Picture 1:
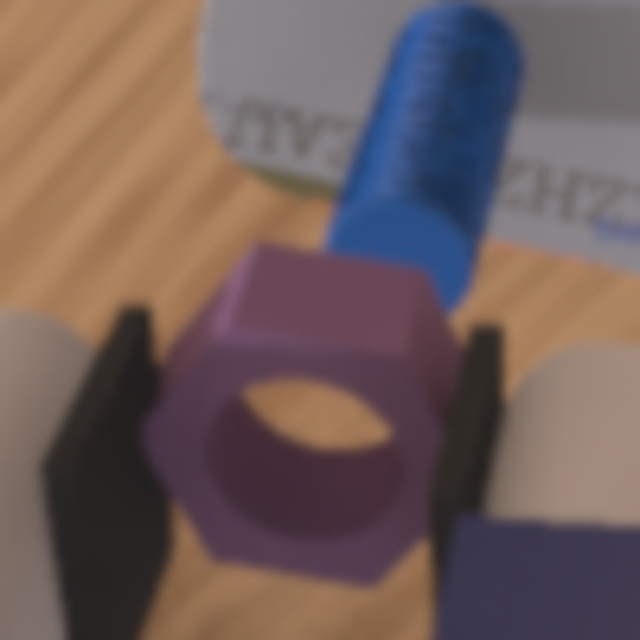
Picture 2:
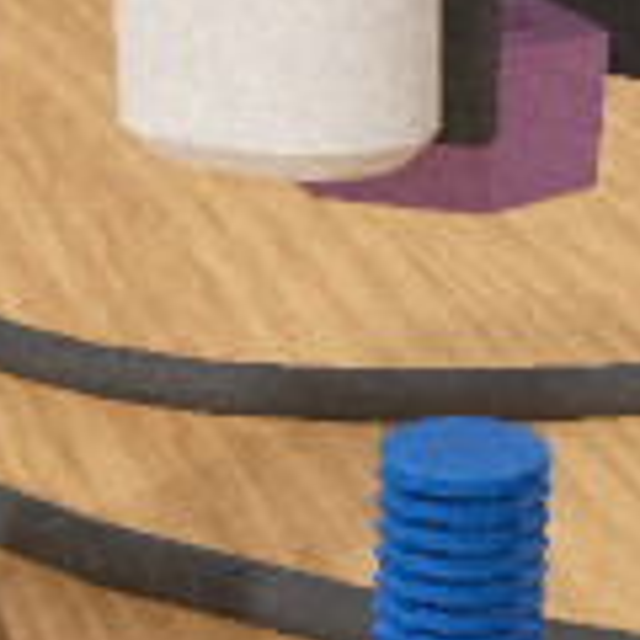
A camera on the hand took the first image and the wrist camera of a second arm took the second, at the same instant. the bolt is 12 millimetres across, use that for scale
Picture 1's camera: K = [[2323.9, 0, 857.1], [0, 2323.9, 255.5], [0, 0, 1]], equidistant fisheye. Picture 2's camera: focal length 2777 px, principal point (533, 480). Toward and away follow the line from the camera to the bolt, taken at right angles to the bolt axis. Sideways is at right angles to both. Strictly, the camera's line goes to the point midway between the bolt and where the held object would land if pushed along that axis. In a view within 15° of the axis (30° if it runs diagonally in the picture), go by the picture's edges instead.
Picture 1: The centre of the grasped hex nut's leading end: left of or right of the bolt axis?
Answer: left
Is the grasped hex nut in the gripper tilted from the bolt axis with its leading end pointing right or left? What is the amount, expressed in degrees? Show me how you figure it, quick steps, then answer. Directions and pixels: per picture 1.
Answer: Leading end at (328, 371)
10 mm back along its center line: (303, 461)
If it were straight, that would be at (302, 456)
The difference has a component of 2.9 px right
At about 15.64 px/mm, that's 2.9 / 15.64 = 0.2 mm
Its rear end leans asin(0.2 / 10) = 1° that way, so its leading end points left
So: left, 1°
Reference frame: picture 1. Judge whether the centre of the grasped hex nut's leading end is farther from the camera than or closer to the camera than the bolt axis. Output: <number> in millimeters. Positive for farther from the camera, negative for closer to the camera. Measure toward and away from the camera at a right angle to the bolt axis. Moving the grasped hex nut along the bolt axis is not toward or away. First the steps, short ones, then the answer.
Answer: Picture 1: leading end at (328, 371), bolt at (396, 266)
Picture 2: leading end at (425, 171), bolt at (464, 443)
Let g be the gap along the axis, d the offset away from picture 1's camera, and s the offset to the right in picture 1
s ≈ -2.4 mm
In picture 1 it looks 8.1 mm out along the axis: 0.53 g + 0.85 d + 0.01 s = 8.1
In picture 2 it looks 17.4 mm out along the axis: 0.94 g - 0.24 d + 0.23 s = 17.4
Solving: g = 18.6 mm, d = -2.0 mm
So: -2.0
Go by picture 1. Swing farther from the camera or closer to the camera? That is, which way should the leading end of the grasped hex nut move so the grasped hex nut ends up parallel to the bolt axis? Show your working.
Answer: If it were straight, the grasped hex nut would be seen about 35° from end-on
It's seen about 37° from end-on
Its rear end leans 37 - 35 = 2° farther from the camera, so its leading end points closer to the camera
So: farther
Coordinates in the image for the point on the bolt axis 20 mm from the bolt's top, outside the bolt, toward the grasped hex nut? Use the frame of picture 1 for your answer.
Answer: (352, 416)
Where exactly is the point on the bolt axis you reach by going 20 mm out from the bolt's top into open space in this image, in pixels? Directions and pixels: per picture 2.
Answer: (473, 149)
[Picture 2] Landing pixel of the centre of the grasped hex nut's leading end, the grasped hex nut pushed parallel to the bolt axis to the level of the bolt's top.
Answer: (418, 443)
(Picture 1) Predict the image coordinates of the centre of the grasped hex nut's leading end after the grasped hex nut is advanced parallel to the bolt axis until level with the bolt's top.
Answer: (372, 235)
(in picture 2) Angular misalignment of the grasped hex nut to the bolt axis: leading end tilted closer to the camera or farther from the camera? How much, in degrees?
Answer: farther, 1°
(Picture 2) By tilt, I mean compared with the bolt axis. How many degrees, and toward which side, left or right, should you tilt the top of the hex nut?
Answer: 2 degrees, left
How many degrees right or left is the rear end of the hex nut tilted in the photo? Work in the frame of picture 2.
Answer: 2° right.
